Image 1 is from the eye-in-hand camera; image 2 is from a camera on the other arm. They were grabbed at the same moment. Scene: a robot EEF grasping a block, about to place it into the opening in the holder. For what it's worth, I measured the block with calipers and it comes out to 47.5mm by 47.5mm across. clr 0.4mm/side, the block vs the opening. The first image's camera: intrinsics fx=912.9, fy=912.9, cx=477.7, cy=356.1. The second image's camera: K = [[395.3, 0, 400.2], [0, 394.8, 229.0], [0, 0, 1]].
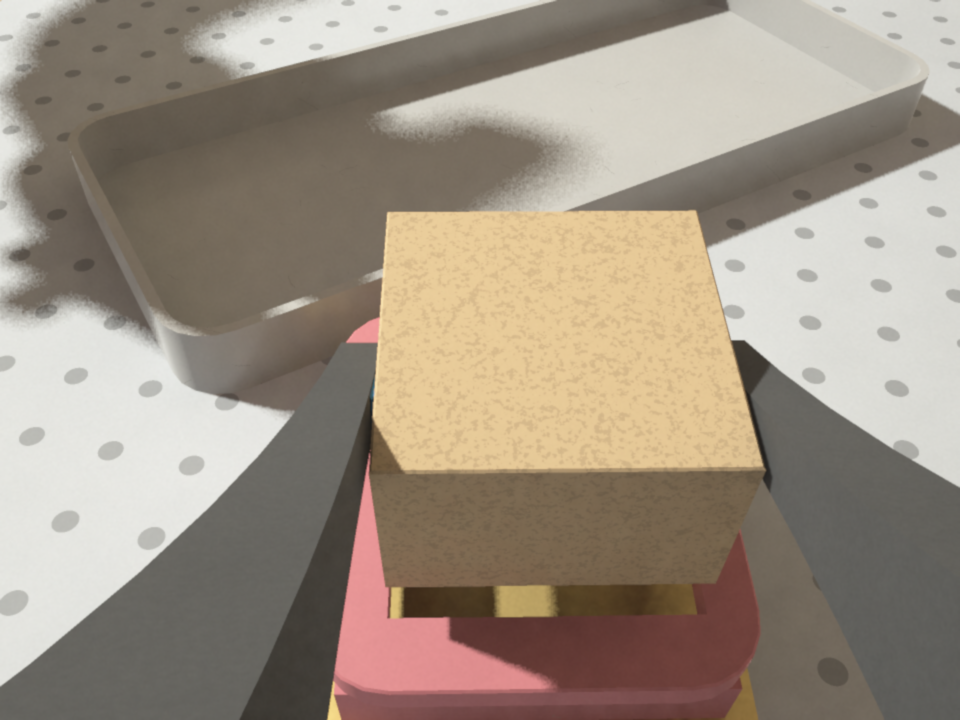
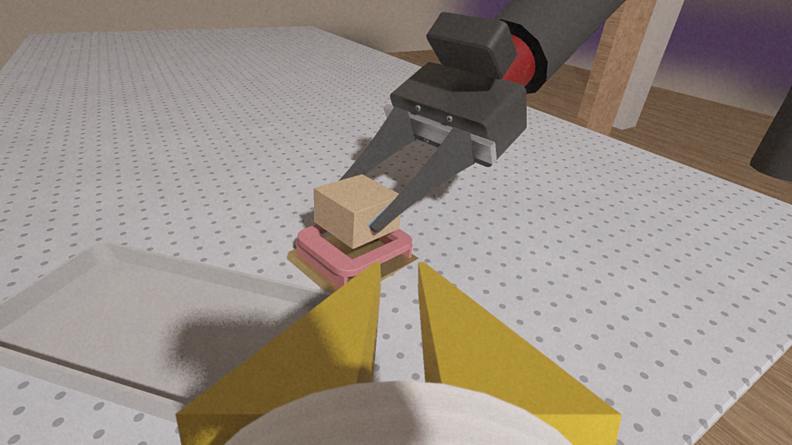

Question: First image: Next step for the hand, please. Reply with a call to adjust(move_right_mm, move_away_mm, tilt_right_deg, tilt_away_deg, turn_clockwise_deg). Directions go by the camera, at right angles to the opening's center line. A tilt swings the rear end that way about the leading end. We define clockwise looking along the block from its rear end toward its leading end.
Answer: adjust(0.1, -0.1, 0, 0, 0)
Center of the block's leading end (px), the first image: [540, 450]
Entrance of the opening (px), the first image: [537, 480]
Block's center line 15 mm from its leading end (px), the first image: [546, 392]
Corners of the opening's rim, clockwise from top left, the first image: [399, 371], [660, 369], [707, 614], [387, 618]
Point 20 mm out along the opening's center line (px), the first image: [545, 408]
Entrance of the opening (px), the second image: [356, 234]
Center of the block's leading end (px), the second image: [356, 225]
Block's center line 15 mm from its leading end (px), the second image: [357, 209]
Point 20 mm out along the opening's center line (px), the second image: [357, 213]
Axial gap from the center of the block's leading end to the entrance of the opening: 9 mm
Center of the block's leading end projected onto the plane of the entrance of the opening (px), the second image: [356, 235]
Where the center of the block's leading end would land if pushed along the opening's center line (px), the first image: [537, 479]
